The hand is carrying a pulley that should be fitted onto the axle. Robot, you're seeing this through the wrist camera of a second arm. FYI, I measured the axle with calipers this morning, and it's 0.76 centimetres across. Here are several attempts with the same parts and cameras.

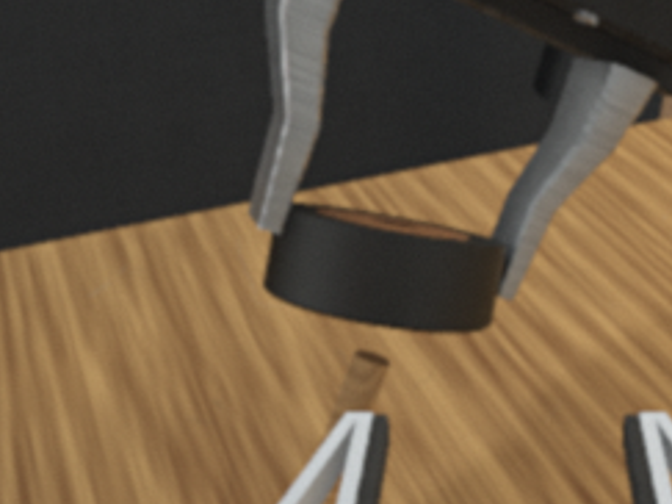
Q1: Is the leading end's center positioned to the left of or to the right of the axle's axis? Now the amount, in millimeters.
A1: left, 3 mm
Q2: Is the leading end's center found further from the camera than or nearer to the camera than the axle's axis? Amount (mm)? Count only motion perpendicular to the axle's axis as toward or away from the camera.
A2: further, 4 mm
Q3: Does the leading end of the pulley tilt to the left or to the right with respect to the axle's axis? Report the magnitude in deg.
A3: right, 10°
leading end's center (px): x=379, y=305
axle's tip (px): x=372, y=357
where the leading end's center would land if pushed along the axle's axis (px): x=362, y=348

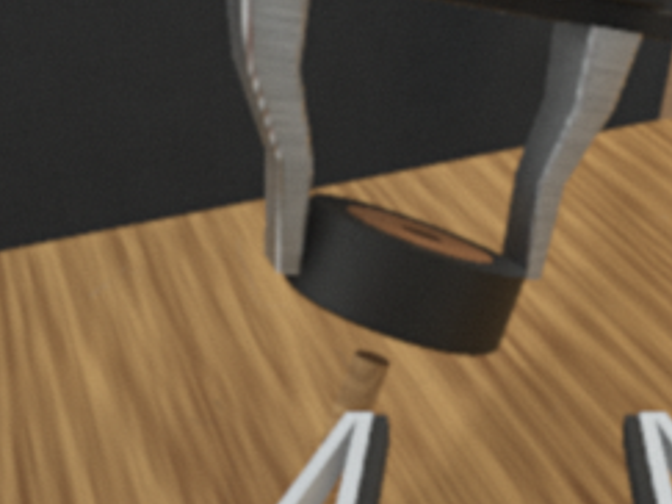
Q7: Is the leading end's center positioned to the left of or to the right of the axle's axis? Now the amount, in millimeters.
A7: 0 mm
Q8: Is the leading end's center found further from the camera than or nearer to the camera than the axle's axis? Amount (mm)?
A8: further, 6 mm
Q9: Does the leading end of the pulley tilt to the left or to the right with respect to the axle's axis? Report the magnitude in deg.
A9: 0°
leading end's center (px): x=392, y=310
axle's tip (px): x=372, y=357
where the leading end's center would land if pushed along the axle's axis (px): x=376, y=350

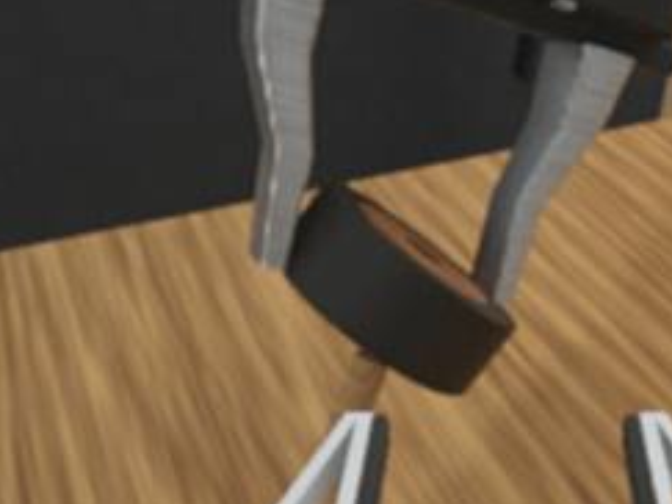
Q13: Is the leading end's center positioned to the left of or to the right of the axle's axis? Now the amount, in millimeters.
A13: left, 3 mm
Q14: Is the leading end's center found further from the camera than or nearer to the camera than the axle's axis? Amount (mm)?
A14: nearer, 3 mm
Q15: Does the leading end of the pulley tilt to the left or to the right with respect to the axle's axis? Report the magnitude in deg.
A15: left, 18°
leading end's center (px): x=370, y=320
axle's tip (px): x=372, y=357
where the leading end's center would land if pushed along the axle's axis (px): x=356, y=356

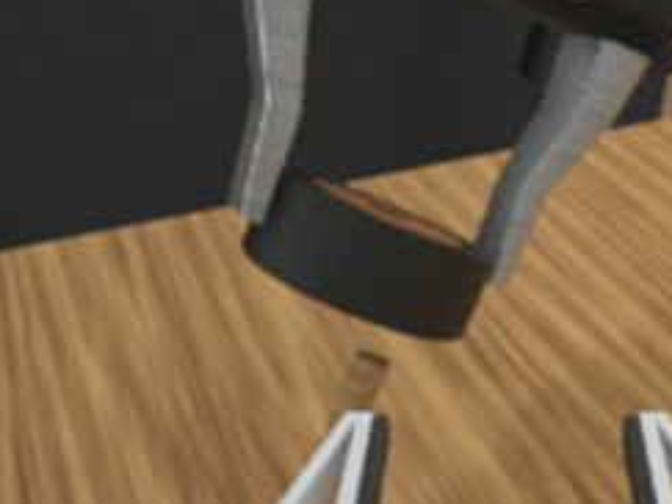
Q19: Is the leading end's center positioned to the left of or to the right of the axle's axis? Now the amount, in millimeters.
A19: left, 8 mm
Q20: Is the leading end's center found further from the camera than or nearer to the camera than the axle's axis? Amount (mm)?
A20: nearer, 2 mm
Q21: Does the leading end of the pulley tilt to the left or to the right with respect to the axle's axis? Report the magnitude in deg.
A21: left, 3°
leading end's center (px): x=353, y=291
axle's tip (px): x=372, y=357
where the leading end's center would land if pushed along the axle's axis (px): x=332, y=346

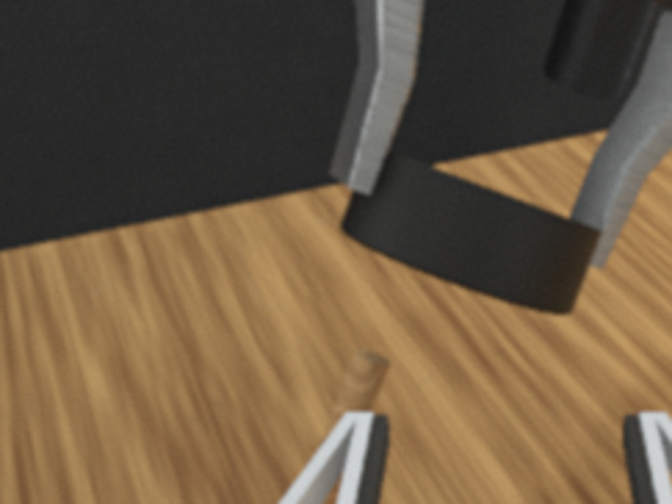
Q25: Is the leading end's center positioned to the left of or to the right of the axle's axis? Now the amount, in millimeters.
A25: right, 9 mm
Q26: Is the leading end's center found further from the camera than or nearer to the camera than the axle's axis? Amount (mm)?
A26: nearer, 8 mm
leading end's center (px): x=455, y=271
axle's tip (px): x=372, y=357
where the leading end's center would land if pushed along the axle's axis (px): x=412, y=384

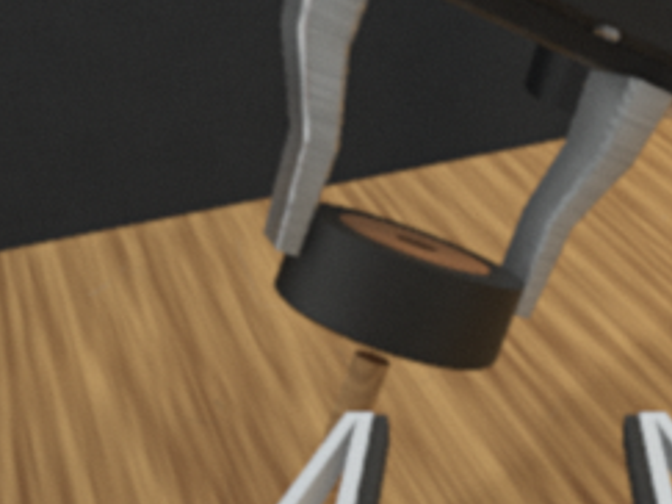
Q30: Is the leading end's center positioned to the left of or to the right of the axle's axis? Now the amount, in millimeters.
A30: 0 mm
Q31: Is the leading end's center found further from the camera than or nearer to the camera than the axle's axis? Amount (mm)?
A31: 0 mm
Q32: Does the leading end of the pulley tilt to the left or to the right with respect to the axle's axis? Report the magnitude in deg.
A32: 0°
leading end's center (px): x=386, y=322
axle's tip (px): x=372, y=357
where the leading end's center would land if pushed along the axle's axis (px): x=372, y=357

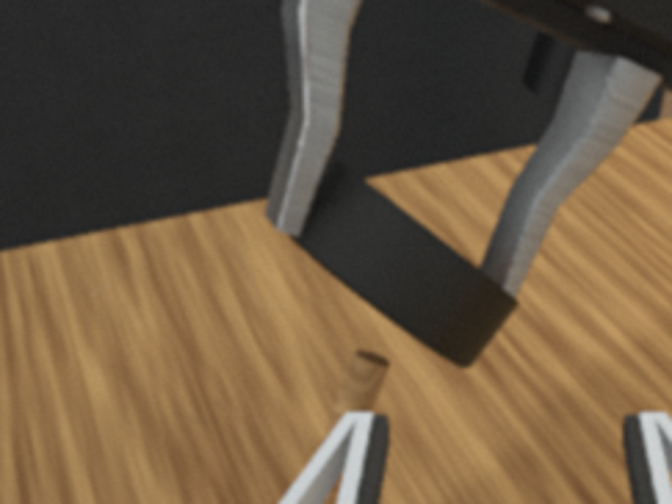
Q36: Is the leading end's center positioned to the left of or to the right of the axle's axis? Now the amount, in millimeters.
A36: left, 3 mm
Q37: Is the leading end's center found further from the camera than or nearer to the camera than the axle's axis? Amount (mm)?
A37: further, 2 mm
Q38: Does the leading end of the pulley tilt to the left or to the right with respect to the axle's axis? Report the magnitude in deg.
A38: left, 18°
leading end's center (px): x=376, y=299
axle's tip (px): x=372, y=357
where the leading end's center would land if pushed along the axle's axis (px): x=357, y=349

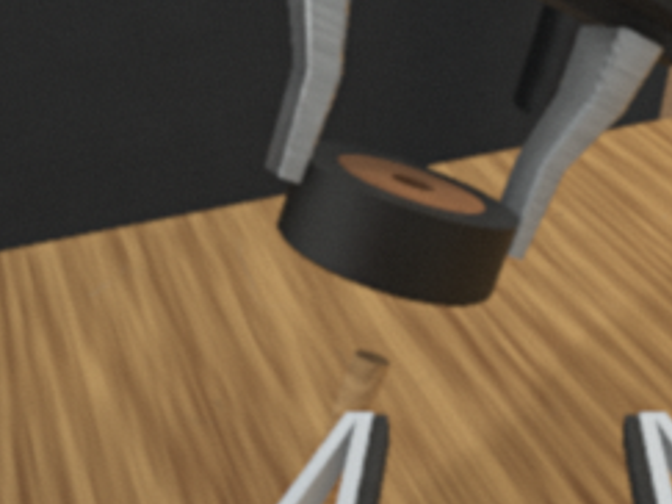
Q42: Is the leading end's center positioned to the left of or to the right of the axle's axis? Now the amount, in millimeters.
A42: left, 4 mm
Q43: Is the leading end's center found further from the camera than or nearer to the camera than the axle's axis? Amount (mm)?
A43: further, 9 mm
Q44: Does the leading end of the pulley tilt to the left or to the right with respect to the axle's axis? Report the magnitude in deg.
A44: right, 1°
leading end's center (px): x=386, y=258
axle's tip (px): x=372, y=357
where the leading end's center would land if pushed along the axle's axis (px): x=356, y=339
